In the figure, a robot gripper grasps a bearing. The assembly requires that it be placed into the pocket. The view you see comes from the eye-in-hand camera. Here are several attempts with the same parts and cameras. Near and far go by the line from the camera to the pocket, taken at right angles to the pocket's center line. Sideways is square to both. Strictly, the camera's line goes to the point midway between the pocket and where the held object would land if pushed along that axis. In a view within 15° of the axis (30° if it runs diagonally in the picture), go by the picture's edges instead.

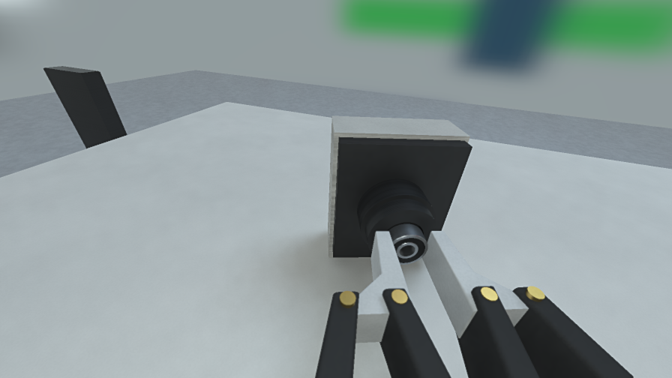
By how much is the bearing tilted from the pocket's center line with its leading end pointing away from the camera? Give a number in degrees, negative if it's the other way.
0
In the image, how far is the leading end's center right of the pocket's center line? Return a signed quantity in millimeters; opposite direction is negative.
-0.2
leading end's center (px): [402, 239]
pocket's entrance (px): [402, 238]
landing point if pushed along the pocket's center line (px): [402, 238]
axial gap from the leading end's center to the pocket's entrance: 0.2 mm

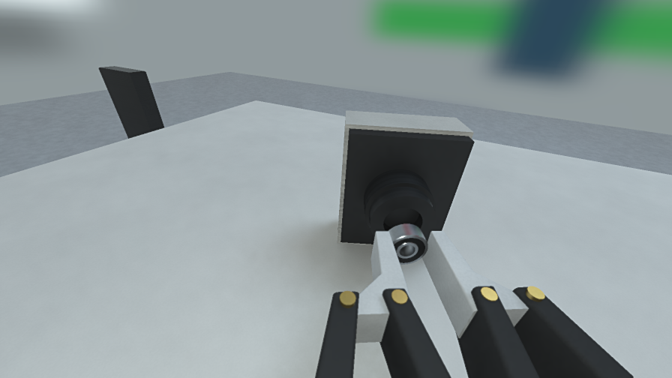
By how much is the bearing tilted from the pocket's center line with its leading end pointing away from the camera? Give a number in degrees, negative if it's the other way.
-2
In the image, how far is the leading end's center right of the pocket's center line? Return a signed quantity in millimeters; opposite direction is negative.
-1.8
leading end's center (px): [402, 239]
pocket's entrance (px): [402, 223]
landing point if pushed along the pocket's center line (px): [398, 223]
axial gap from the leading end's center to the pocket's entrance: 10.7 mm

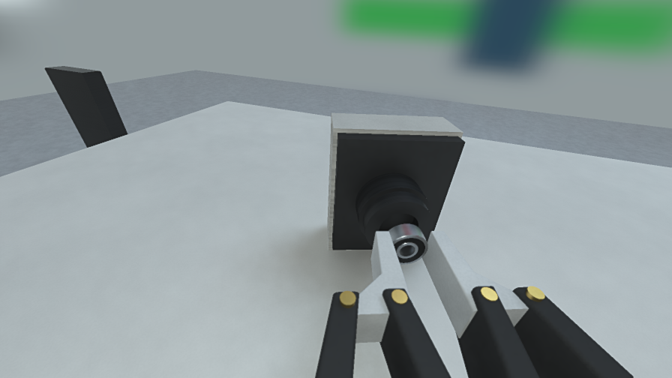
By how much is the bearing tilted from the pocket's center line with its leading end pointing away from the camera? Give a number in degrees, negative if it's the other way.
0
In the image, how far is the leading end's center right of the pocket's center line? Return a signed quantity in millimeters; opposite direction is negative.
0.0
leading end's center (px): [402, 239]
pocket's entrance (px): [398, 229]
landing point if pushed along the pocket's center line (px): [398, 229]
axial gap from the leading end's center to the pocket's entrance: 6.5 mm

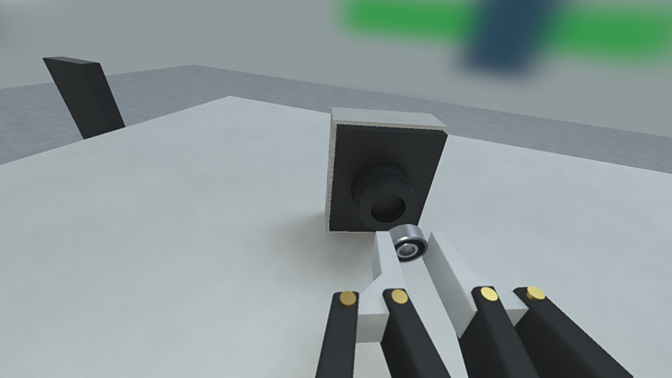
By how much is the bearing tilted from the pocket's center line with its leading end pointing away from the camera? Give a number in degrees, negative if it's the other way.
-5
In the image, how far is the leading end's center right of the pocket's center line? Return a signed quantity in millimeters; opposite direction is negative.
1.5
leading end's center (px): [402, 238]
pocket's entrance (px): [388, 209]
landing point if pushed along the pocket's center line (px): [389, 204]
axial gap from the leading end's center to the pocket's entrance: 24.9 mm

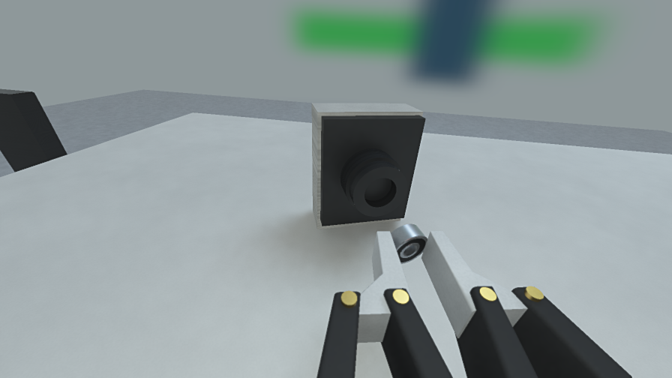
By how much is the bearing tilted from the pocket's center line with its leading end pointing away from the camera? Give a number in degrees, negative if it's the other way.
-11
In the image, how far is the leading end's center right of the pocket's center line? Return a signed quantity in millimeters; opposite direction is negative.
-4.2
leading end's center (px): [401, 238]
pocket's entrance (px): [380, 193]
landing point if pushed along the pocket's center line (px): [375, 198]
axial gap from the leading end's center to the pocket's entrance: 33.7 mm

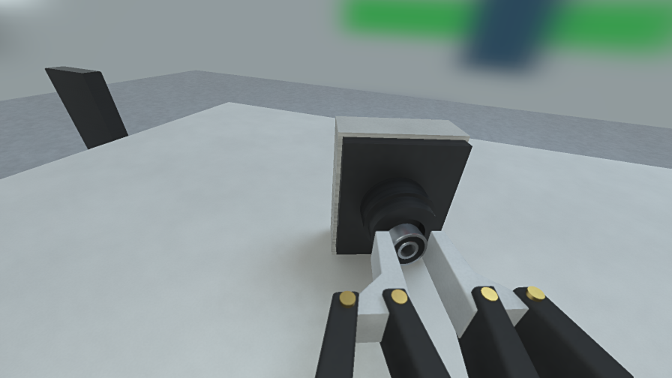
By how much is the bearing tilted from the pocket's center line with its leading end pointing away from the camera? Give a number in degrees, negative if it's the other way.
1
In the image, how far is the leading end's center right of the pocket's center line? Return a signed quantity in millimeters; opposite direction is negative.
-2.4
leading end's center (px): [401, 240]
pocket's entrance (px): [405, 234]
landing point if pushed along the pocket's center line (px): [399, 234]
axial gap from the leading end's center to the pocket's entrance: 3.6 mm

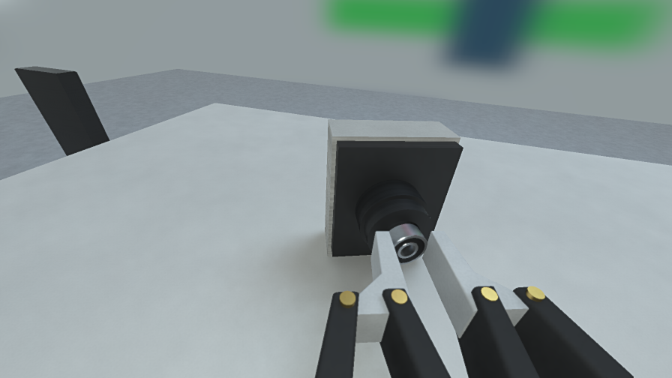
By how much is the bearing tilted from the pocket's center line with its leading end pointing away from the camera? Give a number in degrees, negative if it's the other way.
-3
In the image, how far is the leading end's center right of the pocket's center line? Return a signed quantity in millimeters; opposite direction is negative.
-0.3
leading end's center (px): [401, 239]
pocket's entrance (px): [400, 236]
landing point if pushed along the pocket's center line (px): [397, 231]
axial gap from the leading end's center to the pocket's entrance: 4.7 mm

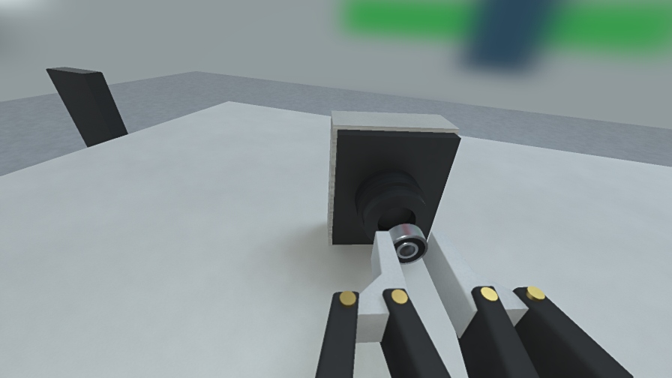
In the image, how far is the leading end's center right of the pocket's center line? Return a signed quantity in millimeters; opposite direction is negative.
-0.3
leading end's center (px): [402, 239]
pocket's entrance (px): [396, 222]
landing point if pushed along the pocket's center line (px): [396, 223]
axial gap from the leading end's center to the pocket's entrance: 10.8 mm
